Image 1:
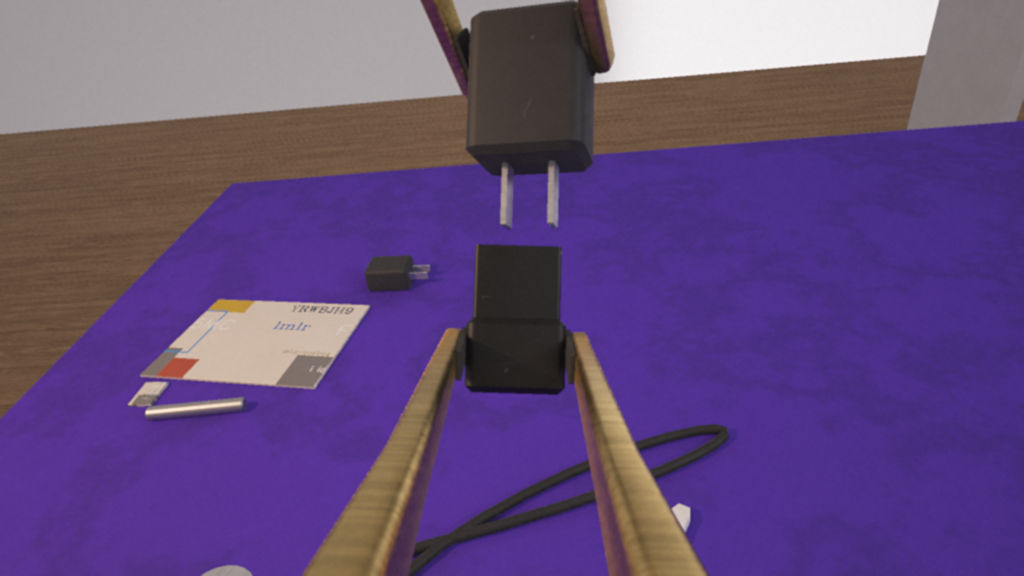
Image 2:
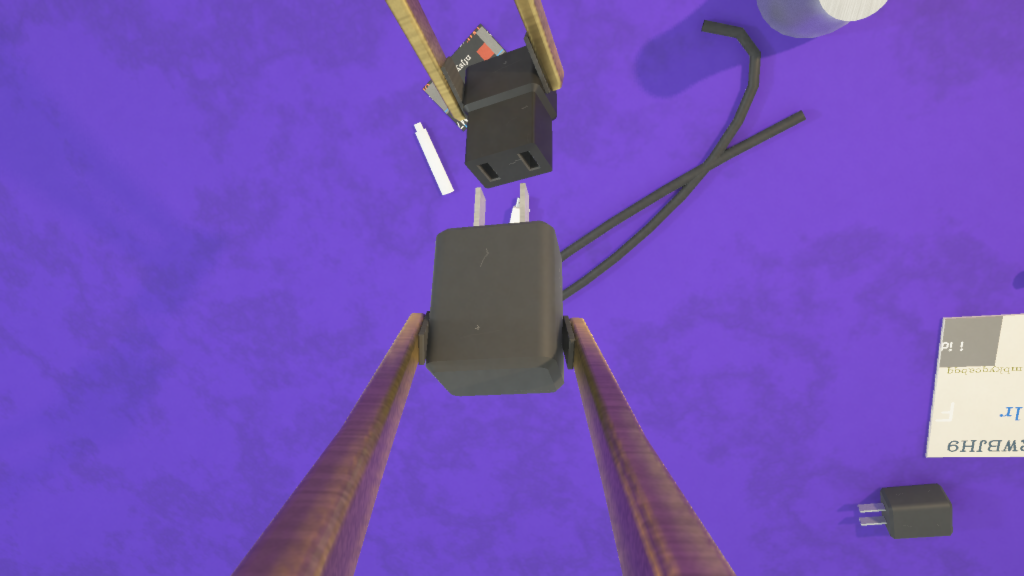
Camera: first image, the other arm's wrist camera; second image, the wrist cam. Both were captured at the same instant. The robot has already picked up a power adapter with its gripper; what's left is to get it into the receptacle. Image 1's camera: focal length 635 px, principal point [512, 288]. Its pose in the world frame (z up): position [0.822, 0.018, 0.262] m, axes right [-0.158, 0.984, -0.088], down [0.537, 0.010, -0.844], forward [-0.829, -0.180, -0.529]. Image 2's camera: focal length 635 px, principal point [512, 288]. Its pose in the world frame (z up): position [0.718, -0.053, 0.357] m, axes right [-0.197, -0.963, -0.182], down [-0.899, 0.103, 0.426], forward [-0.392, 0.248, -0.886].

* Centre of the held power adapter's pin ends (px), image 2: [502, 190]

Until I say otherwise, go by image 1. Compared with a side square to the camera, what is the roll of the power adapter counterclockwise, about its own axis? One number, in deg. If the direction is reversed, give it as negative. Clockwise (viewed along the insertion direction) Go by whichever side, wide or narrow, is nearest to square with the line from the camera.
-14
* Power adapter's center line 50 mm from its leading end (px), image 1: [533, 48]

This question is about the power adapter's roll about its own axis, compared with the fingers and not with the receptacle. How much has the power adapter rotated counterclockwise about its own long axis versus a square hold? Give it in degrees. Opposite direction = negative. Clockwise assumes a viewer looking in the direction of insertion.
13
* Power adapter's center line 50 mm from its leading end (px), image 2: [497, 356]

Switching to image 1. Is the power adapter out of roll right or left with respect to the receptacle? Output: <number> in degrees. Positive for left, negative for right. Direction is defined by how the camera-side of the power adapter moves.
15

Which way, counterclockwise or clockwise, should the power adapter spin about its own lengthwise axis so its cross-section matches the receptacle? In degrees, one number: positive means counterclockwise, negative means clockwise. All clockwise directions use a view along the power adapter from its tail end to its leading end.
15
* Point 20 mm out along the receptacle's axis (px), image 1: [520, 175]
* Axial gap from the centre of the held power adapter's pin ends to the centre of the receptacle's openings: 6.5 mm
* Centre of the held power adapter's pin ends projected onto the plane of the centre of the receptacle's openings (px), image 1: [528, 251]
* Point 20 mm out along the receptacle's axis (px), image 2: [507, 226]

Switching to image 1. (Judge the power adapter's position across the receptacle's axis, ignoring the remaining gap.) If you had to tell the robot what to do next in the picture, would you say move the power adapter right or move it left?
I'd say move it left.
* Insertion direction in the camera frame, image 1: [-0.03, 0.99, -0.11]
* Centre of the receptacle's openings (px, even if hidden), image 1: [518, 249]

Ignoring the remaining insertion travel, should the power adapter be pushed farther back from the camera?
No.

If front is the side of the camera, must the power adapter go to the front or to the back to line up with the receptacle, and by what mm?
To the front, 1.6 mm.
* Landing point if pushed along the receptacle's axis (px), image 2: [503, 172]
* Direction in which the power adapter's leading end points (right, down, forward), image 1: [-0.03, 0.99, -0.11]
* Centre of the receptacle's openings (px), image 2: [508, 166]
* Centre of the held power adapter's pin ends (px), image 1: [529, 227]
